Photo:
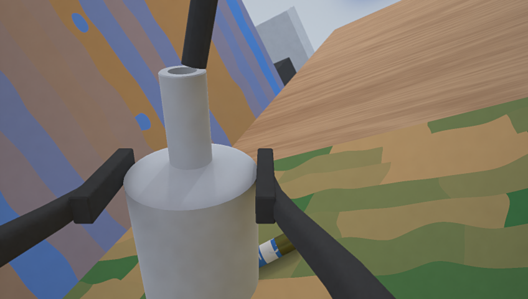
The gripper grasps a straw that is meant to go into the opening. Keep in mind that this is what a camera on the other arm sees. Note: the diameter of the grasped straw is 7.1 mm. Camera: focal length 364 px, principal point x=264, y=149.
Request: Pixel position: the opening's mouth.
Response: x=182, y=70

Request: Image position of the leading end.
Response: x=193, y=65

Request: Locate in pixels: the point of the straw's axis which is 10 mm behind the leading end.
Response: x=199, y=29

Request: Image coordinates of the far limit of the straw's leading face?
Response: x=193, y=62

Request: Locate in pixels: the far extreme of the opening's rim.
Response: x=182, y=67

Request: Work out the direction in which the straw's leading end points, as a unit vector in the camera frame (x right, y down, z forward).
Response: [-0.23, 0.90, 0.37]

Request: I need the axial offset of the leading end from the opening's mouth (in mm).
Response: 3.7

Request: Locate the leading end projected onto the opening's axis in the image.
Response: x=181, y=58

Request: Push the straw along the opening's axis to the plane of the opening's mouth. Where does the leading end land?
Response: x=194, y=78

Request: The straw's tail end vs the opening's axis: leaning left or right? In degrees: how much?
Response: 14 degrees right

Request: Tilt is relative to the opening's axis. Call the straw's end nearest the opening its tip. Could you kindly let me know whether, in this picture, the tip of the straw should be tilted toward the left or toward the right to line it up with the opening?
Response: The tip should be tilted toward the right.

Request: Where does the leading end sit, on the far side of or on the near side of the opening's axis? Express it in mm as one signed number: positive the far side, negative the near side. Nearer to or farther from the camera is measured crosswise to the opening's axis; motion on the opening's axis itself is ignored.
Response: -10.1

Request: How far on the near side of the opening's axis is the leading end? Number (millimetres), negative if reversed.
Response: 10.1

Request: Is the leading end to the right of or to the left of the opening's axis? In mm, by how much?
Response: 3.4 mm right

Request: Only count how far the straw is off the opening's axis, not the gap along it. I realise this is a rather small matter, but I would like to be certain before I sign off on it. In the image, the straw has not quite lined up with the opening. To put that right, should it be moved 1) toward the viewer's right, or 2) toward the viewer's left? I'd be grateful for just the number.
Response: 2
